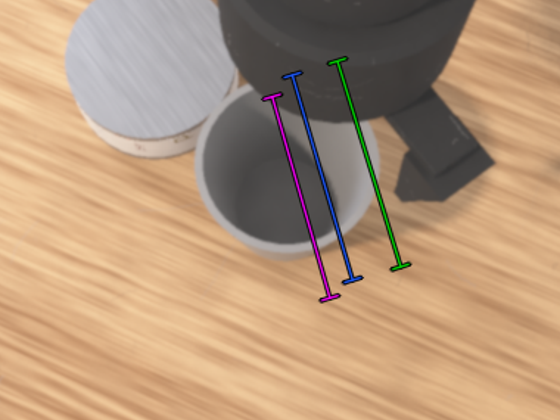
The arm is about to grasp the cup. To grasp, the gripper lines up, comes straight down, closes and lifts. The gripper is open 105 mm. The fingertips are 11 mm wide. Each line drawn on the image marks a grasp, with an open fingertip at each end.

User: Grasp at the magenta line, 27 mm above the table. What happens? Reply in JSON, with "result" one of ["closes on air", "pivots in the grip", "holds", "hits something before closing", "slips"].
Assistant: {"result": "holds"}
